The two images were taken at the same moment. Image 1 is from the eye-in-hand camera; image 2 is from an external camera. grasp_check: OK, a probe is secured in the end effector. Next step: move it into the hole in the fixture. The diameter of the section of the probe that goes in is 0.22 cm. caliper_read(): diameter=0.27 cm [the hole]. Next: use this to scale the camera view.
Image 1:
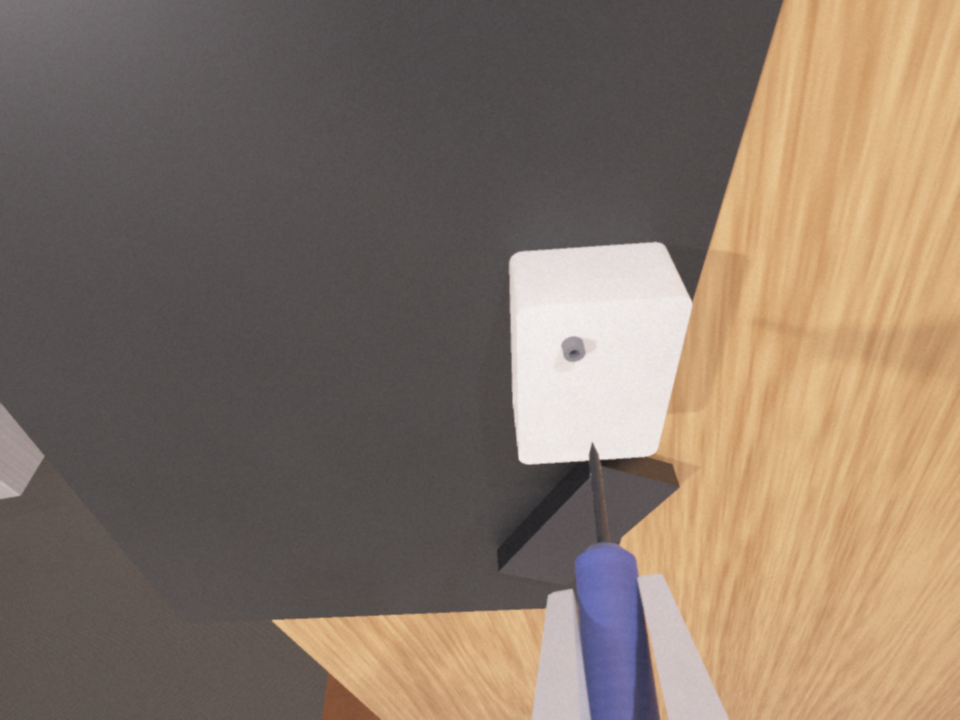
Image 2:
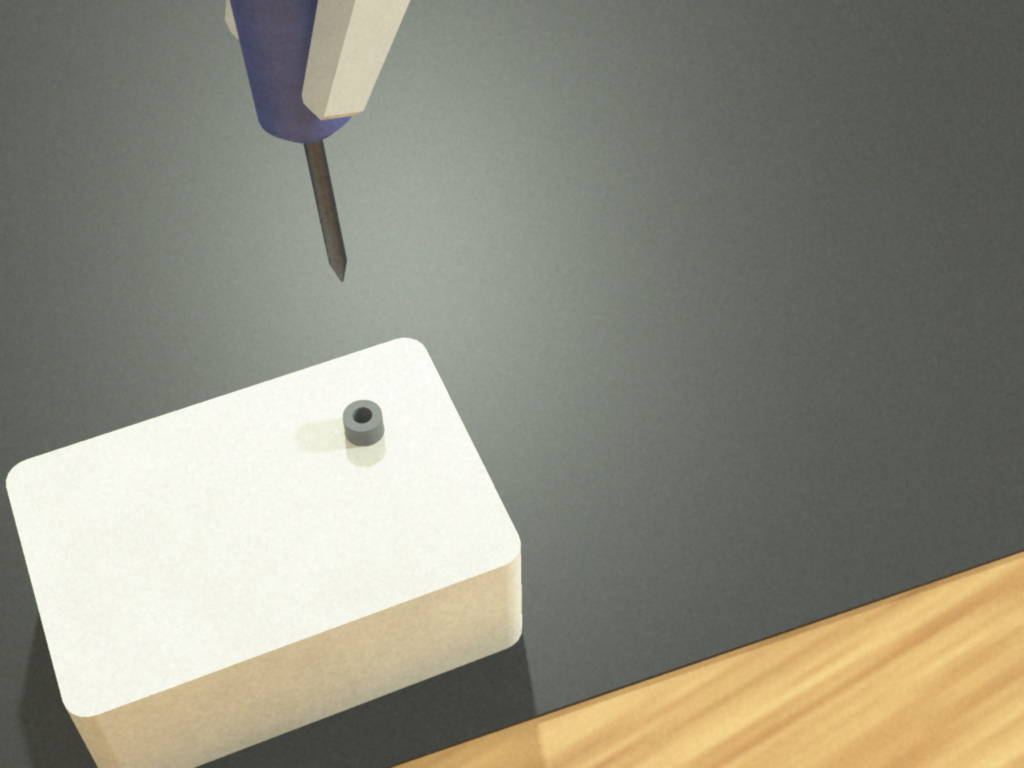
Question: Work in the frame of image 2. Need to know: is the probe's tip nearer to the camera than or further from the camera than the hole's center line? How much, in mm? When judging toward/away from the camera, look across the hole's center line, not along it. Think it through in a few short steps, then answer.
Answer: Image 2: tip at (342, 281), hole at (362, 415)
Image 1: tip at (592, 441), hole at (574, 354)
Let g be the gap along the axis, d the offset away from image 2's camera, and s the offset to the right in image 2
s ≈ 0.0 mm
In image 2 it looks 16.3 mm out along the axis: 0.6 g + 0.8 d = 16.3
In image 1 it looks 18.3 mm out along the axis: 0.7 g - 0.3 d - 0.65 s = 18.3
Solving: g = 26.4 mm, d = 0.6 mm
Final answer: 0.6 mm further
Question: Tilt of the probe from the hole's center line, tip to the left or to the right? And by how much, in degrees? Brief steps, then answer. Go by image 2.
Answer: Tip at (342, 281)
30 mm back along its center line: (300, 79)
If it were straight, that would be at (313, 91)
The difference has a component of 11.7 px to the left
At about 9.53 px/mm, that's 11.7 / 9.53 = 1.2 mm
Its tail end leans asin(1.2 / 30) = 2° that way, so its tip points to the right
Final answer: 2° right
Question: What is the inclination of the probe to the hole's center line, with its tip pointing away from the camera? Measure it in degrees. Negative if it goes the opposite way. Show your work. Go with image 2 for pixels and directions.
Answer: Tip at (342, 281)
30 mm back along its center line: (300, 79)
If it were straight, that would be at (313, 91)
The difference has a component of 14.5 px further from the camera
At about 6.33 px/mm, that's 14.5 / 6.33 = 2.3 mm
Its tail end leans asin(2.3 / 30) = 4° that way, so its tip points nearer to the camera
Final answer: -4
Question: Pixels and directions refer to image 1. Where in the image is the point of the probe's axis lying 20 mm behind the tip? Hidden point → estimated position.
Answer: (602, 530)
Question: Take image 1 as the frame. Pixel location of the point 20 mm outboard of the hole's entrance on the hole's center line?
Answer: (589, 418)
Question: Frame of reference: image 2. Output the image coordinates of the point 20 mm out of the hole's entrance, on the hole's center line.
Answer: (347, 318)
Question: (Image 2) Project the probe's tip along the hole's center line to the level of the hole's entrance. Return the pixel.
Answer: (361, 412)
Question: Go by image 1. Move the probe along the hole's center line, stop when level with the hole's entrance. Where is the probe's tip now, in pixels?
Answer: (572, 353)
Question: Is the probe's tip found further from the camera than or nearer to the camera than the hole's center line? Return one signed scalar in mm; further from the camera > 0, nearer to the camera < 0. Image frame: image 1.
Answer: -0.2
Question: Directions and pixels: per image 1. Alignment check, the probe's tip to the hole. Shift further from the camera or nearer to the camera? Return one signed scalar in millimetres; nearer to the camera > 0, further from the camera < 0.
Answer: -0.2
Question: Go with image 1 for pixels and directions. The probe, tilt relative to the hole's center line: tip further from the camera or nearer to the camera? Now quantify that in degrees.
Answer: 0°
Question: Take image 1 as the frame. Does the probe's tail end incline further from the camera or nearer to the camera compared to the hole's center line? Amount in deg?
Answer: 0°
